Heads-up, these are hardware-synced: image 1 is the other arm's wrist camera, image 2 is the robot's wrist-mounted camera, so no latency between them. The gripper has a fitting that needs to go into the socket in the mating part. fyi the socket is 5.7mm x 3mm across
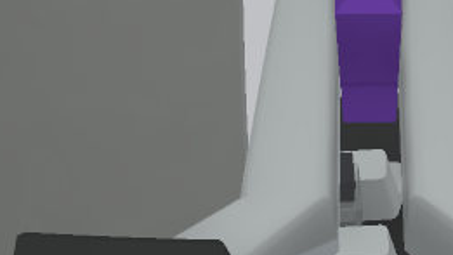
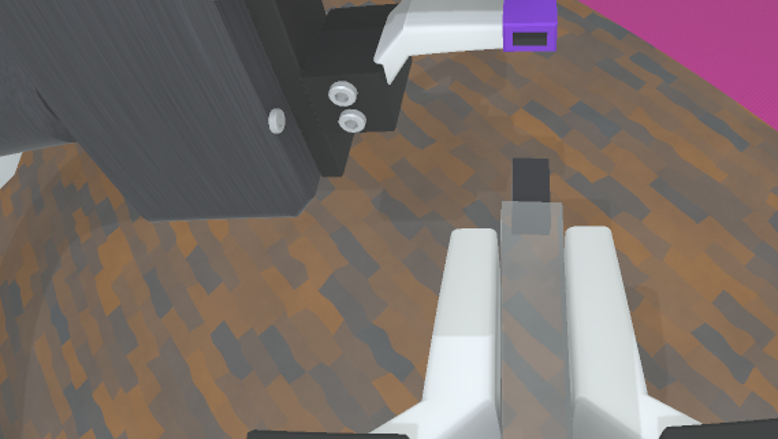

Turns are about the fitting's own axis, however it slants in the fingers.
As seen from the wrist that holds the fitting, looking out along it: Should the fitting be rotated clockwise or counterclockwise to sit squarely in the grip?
Counterclockwise
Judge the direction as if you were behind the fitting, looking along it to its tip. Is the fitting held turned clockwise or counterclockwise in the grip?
Clockwise
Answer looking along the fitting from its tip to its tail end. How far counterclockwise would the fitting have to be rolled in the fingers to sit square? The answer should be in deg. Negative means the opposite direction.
-5
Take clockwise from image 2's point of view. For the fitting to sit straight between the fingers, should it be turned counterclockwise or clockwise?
Counterclockwise
